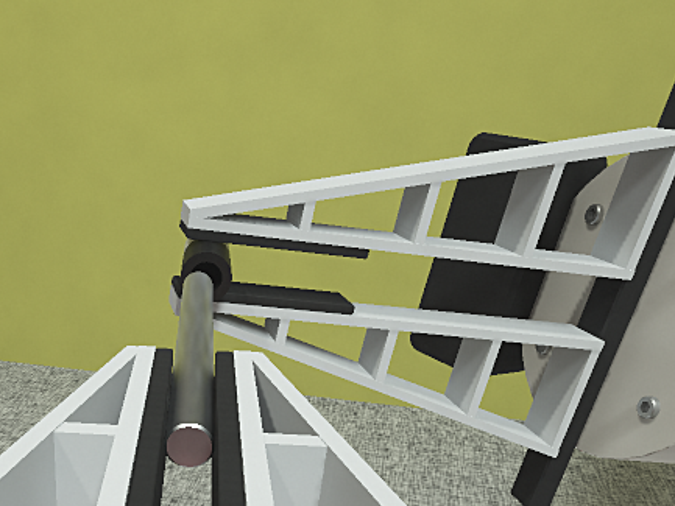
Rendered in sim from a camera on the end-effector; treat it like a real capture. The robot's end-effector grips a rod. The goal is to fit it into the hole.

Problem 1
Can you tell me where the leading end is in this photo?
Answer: (197, 286)
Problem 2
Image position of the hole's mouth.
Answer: (206, 277)
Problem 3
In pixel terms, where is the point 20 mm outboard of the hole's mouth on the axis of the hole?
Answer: (205, 309)
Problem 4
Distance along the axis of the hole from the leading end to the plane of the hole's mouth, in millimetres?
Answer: Can't tell exactly when looking along the axis: about 6 to 21 mm. A side view would settle it.
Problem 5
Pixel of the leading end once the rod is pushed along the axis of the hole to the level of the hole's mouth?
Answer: (198, 272)
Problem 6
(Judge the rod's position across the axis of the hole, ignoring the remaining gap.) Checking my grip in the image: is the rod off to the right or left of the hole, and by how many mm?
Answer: Left, 1.5 mm
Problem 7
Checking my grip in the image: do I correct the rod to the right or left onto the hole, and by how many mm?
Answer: Right, 1.5 mm
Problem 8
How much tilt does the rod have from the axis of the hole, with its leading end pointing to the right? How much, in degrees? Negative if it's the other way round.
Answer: 0
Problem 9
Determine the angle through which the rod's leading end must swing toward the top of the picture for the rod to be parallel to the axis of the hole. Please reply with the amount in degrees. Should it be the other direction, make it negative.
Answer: 0
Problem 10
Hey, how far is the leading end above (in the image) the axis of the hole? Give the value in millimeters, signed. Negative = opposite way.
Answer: 1.1
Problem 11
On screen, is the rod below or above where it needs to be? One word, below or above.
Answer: above
